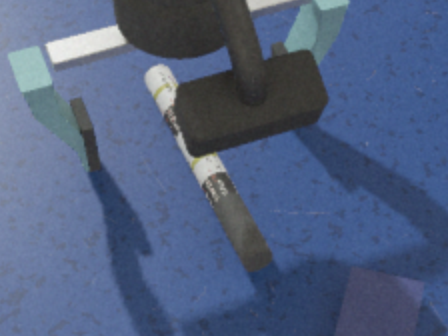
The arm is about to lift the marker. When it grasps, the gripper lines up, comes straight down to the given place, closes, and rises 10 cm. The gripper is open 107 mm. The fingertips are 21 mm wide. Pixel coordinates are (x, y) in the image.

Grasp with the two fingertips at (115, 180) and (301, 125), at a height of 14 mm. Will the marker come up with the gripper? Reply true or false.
false
